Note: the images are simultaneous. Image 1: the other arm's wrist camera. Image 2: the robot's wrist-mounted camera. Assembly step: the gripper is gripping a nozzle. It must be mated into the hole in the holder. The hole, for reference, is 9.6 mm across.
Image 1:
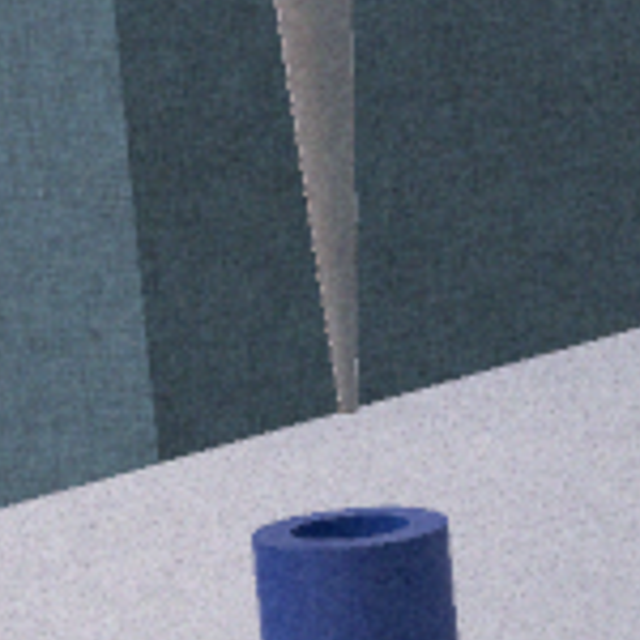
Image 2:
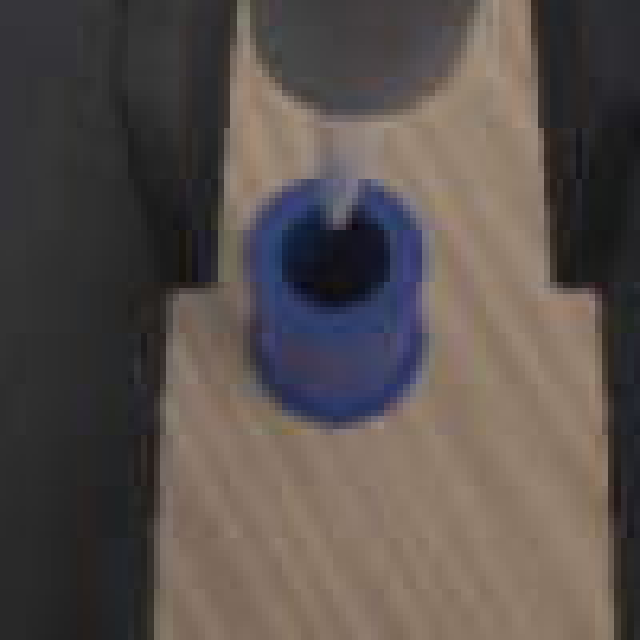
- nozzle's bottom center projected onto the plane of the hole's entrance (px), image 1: (359, 528)
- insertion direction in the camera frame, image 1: [0.09, 0.98, 0.17]
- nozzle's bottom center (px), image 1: (349, 411)
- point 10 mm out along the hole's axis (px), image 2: (335, 230)
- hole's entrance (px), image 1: (349, 527)
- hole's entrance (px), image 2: (335, 257)
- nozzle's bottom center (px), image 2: (335, 219)
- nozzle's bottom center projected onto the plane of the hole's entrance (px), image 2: (335, 245)

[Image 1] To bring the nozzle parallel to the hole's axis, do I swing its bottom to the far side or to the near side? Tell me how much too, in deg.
3 deg to the near side

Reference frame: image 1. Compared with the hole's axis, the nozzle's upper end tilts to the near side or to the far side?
near side

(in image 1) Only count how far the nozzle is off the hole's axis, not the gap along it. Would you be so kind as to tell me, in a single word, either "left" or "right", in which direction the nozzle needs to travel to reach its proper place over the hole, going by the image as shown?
left

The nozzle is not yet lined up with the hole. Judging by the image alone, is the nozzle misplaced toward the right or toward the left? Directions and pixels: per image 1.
Toward the right
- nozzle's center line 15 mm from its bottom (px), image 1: (333, 226)

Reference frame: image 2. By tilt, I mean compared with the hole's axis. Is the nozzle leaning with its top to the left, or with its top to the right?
Top to the right
